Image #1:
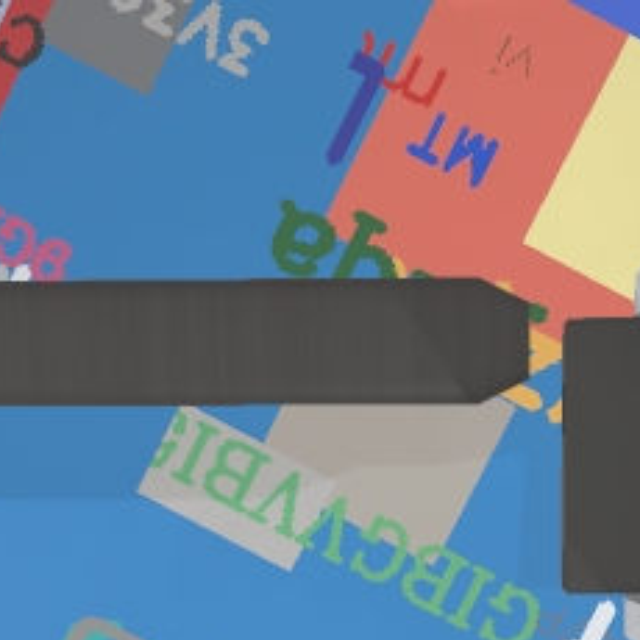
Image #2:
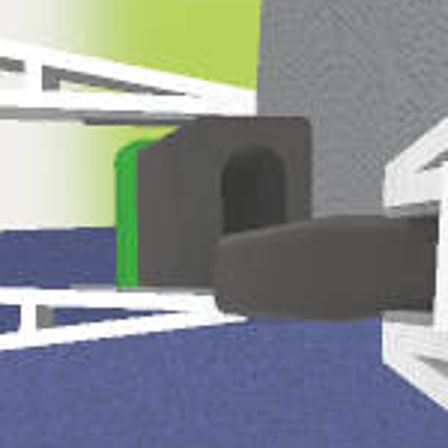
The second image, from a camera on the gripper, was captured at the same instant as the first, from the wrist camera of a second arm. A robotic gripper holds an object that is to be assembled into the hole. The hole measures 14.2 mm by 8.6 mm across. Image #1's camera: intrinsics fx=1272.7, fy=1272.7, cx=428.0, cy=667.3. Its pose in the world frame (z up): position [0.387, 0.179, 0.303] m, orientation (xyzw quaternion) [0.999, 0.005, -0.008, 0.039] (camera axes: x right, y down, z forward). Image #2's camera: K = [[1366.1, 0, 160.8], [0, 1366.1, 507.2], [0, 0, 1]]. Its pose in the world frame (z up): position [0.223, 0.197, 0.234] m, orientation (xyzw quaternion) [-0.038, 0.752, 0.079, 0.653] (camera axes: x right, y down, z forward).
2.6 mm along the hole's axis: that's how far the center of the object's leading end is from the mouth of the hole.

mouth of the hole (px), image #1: (562, 462)
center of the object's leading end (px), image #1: (529, 341)
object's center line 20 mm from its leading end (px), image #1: (276, 342)
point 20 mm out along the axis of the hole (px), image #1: (322, 465)
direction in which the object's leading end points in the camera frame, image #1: [1.00, 0.01, -0.06]
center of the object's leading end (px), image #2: (223, 275)
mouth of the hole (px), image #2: (254, 201)
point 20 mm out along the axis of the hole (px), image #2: (305, 188)
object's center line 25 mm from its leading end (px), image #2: (277, 272)
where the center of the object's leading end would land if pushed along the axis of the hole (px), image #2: (218, 275)
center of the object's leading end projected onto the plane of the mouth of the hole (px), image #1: (563, 340)

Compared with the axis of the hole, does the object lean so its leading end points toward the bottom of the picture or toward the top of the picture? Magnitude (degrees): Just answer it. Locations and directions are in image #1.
1° down

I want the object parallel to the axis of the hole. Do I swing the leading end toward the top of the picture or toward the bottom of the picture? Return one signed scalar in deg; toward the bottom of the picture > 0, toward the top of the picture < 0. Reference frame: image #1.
-1

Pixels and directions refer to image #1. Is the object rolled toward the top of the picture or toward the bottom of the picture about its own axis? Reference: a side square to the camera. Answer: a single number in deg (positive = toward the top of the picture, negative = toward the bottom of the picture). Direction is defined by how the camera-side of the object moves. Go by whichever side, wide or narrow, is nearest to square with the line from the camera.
6

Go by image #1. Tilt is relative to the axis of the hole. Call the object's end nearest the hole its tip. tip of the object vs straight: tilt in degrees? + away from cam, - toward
+2°

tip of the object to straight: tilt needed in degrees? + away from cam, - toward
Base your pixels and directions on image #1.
-2°

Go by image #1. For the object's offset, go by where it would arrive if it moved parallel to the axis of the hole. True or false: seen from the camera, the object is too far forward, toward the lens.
True

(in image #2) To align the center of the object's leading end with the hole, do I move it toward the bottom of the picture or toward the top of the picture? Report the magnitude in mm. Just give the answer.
8.2 mm up
